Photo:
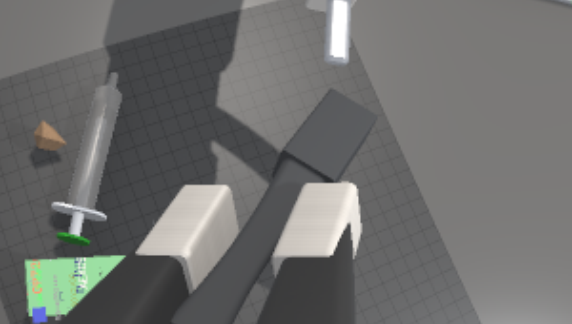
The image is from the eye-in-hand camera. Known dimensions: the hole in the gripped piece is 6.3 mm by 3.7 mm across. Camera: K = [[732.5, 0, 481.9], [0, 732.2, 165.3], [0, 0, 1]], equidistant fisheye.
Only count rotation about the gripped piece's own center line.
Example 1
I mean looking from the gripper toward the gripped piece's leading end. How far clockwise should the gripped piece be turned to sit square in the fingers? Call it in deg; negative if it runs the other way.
-29
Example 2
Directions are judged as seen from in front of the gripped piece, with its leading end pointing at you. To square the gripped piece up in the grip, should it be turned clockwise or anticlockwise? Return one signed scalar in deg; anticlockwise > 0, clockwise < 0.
-29
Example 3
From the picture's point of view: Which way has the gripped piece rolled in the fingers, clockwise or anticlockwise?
Clockwise
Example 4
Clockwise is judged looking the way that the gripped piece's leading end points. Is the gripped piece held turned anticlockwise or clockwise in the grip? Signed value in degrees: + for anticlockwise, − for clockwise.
-29
